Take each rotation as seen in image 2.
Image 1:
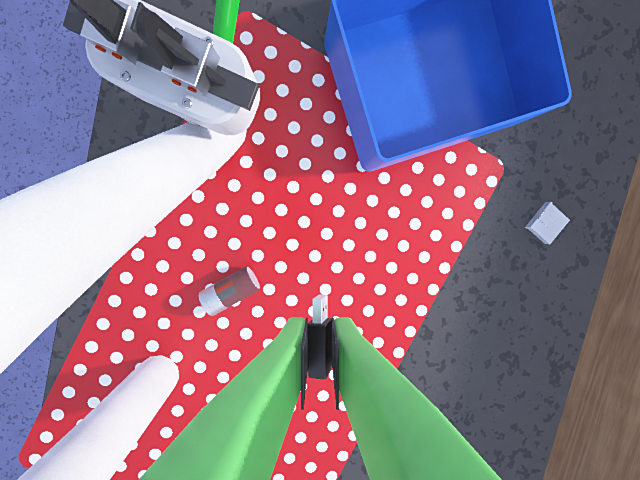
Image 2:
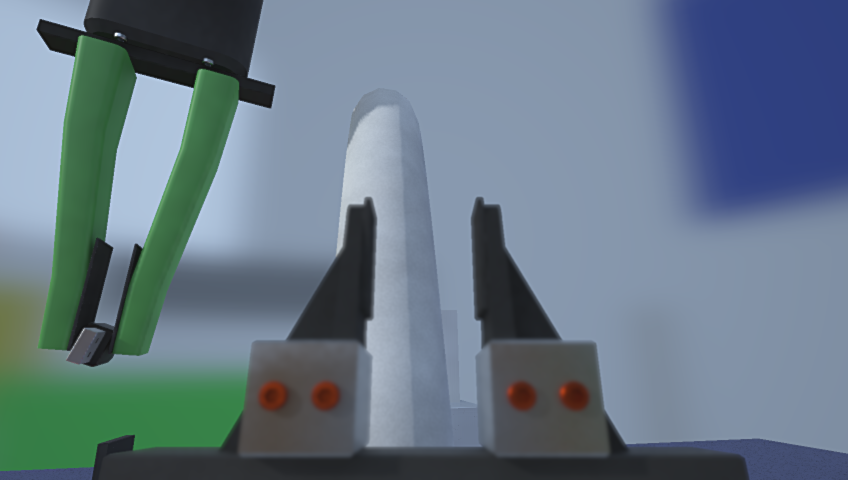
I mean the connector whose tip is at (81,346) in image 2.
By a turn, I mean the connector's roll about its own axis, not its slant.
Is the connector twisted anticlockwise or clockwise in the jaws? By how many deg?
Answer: 14.9 deg clockwise
